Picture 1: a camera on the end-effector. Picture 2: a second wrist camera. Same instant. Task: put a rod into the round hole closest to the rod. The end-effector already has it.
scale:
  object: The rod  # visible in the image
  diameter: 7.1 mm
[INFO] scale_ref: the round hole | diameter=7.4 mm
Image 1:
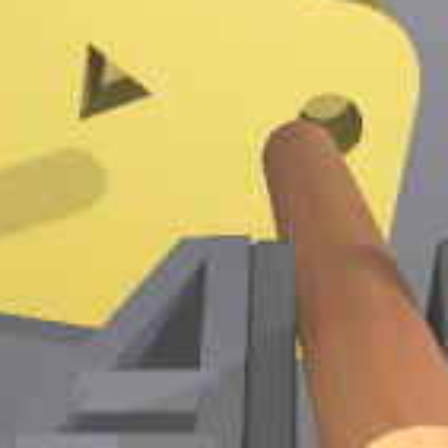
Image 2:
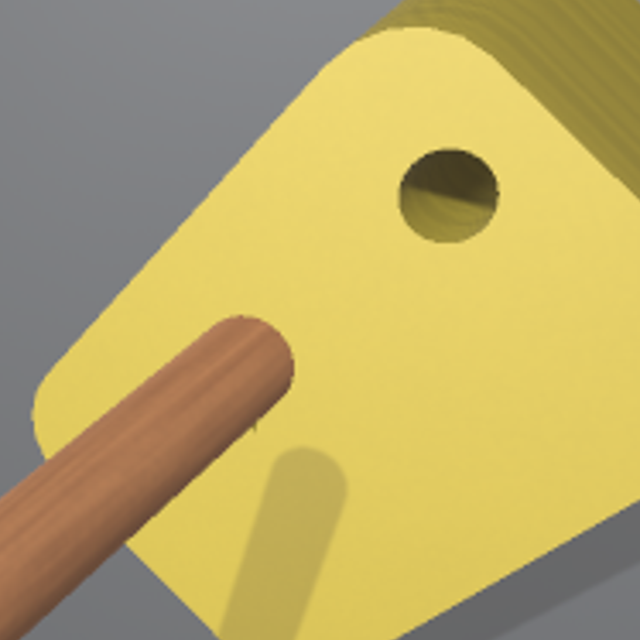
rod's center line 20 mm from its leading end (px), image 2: [97, 491]
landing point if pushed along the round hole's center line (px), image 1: [296, 102]
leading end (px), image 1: [300, 157]
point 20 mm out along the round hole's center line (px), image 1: [338, 171]
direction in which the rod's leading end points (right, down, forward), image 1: [-0.09, -0.30, 0.95]
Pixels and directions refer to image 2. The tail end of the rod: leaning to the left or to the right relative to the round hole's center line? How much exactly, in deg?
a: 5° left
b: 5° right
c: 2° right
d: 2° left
d
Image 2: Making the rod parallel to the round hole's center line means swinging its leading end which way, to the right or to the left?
left
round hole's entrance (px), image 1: [329, 126]
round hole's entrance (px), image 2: [447, 197]
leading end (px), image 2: [245, 364]
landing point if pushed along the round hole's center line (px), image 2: [389, 216]
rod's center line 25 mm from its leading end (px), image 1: [323, 223]
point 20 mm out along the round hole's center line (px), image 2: [338, 312]
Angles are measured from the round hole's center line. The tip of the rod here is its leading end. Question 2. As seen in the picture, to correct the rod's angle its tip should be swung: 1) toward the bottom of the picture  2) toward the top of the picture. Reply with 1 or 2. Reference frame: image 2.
2
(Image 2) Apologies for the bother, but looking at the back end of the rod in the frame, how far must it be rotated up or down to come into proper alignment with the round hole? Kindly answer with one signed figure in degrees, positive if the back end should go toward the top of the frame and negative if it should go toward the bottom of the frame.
-3°
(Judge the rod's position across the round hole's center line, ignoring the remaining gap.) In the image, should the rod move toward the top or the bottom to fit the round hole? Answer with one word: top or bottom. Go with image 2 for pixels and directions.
top
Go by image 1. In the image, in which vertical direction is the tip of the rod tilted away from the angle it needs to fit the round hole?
Down
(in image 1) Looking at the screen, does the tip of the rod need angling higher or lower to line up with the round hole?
Higher
